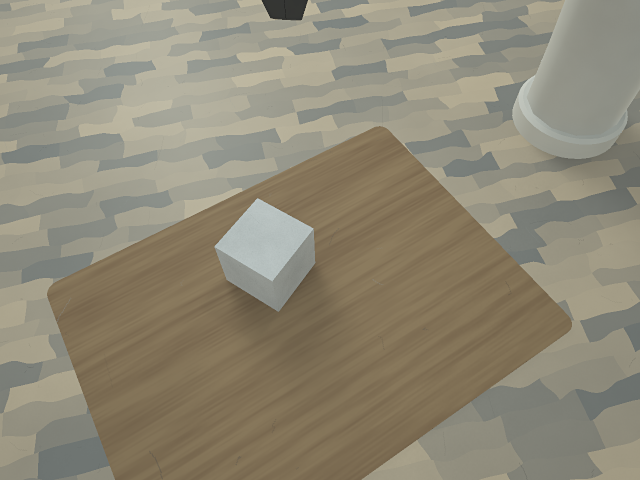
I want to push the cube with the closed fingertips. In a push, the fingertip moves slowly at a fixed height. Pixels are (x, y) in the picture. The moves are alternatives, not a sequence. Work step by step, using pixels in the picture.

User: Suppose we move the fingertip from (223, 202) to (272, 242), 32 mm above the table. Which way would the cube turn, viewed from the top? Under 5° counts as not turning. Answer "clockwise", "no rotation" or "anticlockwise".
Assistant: Center of mass: (268, 255)
Looking along the push, its line passes 6 mm left of the center of mass.
Pushing on the left turns it clockwise.
Answer: clockwise

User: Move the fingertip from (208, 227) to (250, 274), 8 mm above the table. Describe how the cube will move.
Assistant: Center of mass: (268, 255)
Looking along the push, its line passes 15 mm right of the center of mass.
Pushing on the right turns it counterclockwise.
Answer: It slides, and turns counterclockwise by about 30° (seen from above).
